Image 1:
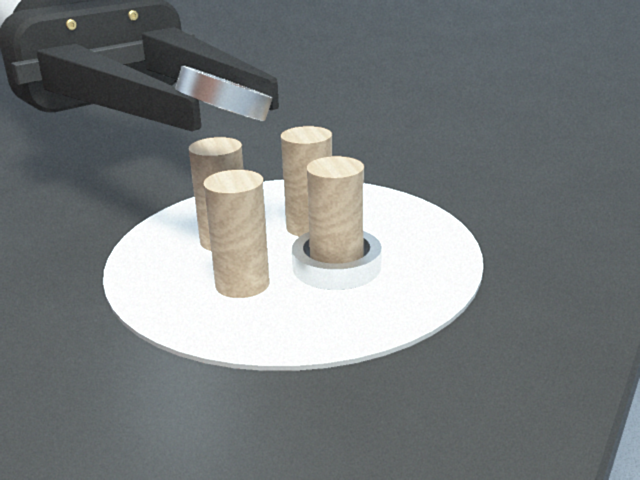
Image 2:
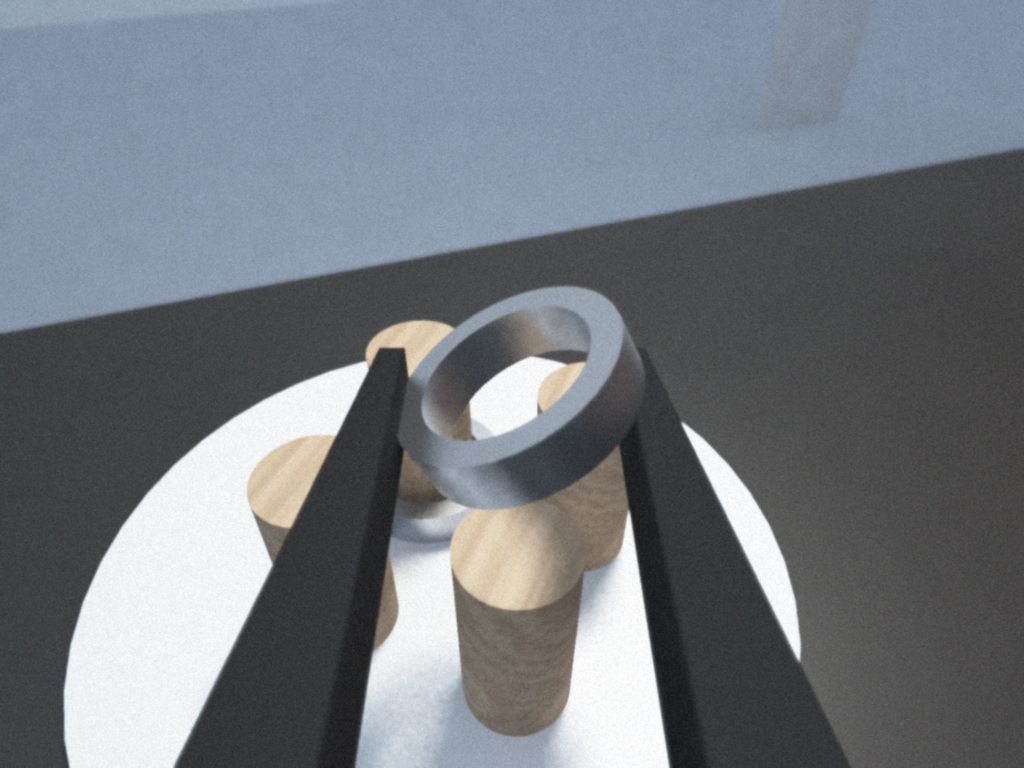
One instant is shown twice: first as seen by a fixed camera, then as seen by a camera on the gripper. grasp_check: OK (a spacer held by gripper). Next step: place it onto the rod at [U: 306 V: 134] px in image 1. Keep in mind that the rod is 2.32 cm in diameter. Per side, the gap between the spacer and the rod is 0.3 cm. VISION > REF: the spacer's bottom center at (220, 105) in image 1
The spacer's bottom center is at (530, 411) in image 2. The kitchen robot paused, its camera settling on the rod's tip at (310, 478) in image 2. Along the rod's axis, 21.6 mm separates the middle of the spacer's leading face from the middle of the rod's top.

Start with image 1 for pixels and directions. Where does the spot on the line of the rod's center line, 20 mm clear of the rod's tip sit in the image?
(304, 91)
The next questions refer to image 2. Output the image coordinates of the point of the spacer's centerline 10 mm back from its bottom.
(503, 368)
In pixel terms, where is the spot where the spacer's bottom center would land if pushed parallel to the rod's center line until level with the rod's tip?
(528, 497)
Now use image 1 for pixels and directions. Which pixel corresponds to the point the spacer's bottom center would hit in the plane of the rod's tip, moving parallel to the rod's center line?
(225, 154)
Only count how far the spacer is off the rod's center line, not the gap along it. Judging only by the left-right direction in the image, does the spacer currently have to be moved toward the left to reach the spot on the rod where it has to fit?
No
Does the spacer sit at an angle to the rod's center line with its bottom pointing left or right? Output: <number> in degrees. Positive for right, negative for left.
-22
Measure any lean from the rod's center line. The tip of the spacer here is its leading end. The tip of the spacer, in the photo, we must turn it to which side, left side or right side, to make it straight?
right
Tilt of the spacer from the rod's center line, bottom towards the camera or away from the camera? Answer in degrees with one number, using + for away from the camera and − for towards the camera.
-15
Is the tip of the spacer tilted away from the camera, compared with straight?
No
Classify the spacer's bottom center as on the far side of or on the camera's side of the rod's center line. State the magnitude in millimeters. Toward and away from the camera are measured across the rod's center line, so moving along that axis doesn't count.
camera's side, 19.3 mm
